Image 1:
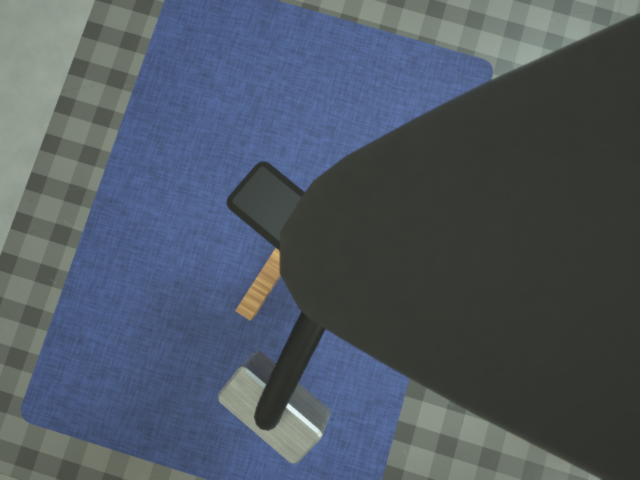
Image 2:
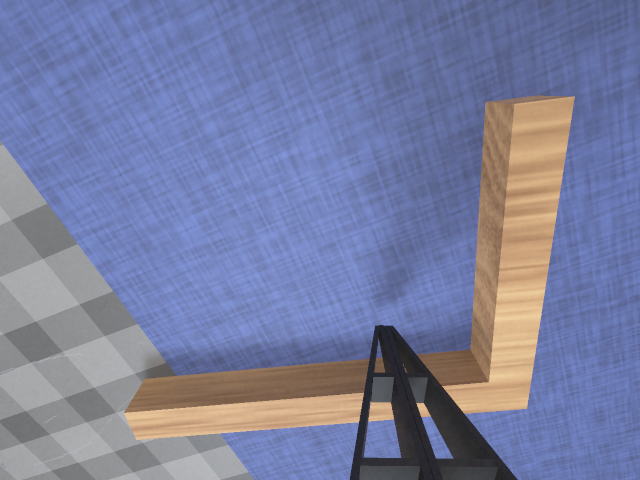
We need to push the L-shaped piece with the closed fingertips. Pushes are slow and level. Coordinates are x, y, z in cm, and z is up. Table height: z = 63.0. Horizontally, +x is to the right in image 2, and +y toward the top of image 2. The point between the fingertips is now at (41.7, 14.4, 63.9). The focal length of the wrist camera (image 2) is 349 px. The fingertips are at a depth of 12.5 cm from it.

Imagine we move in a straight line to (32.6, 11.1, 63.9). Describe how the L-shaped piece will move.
It slides along with almost no turn.

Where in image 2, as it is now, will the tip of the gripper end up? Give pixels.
(147, 396)
